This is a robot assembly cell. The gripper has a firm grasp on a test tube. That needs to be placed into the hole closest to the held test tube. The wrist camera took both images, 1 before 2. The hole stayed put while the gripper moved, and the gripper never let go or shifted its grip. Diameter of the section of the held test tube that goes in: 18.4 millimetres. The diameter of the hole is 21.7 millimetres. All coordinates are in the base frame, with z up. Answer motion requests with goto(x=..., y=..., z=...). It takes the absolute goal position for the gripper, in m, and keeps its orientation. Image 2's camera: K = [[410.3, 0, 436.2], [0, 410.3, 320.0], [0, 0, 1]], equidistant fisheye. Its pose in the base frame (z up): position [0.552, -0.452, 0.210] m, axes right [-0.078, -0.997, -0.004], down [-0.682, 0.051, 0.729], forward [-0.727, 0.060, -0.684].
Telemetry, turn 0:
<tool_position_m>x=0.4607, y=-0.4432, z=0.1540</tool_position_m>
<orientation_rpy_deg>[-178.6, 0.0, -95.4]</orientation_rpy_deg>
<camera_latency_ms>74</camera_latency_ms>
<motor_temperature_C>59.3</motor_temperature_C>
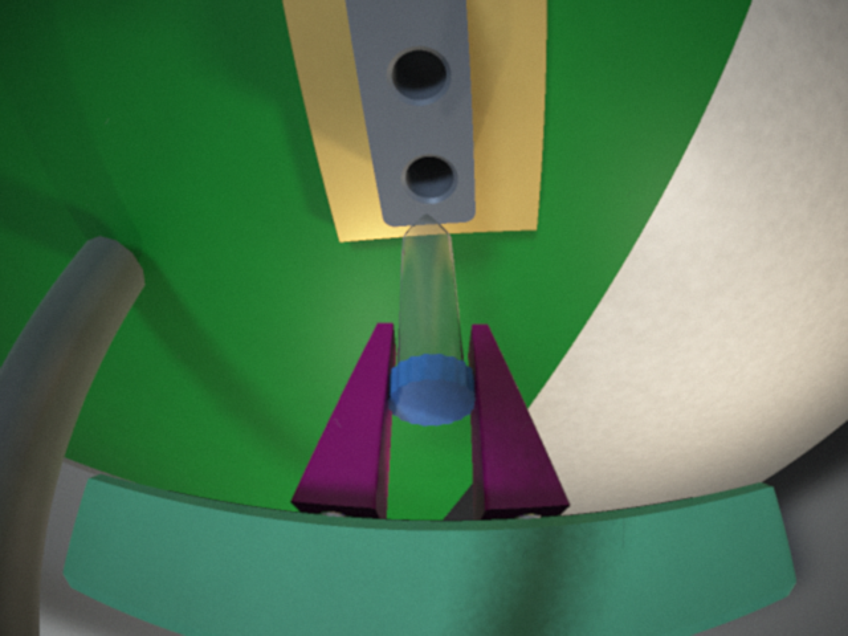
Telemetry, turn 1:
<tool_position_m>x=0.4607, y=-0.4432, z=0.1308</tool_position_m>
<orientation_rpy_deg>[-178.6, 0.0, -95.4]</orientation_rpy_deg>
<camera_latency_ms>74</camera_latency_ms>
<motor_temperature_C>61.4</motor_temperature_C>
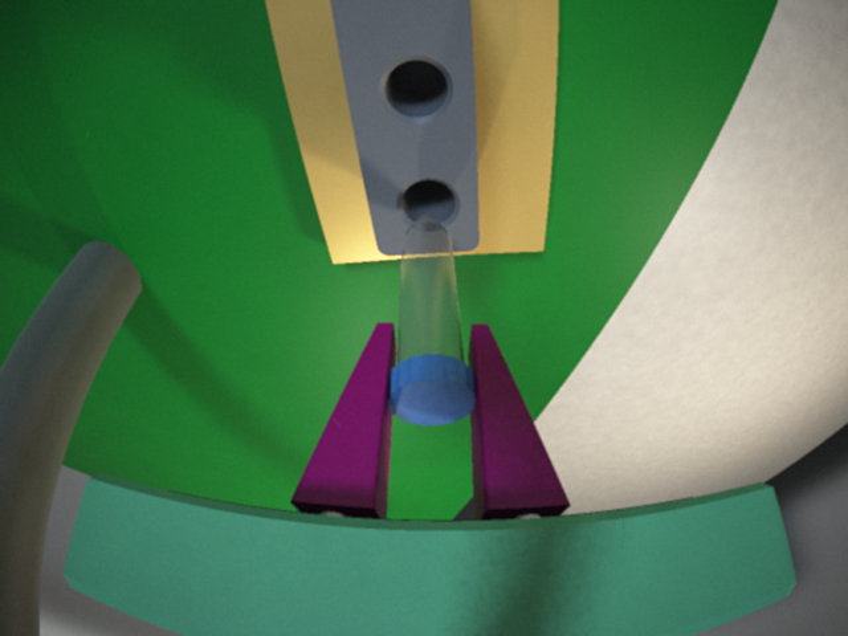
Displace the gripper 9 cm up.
goto(x=0.4607, y=-0.4432, z=0.2208)
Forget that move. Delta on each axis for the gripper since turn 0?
x=0.0000, y=0.0000, z=-0.0232
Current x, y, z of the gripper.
x=0.4607, y=-0.4432, z=0.1308
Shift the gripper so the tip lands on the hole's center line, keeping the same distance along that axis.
goto(x=0.4659, y=-0.4446, z=0.1308)
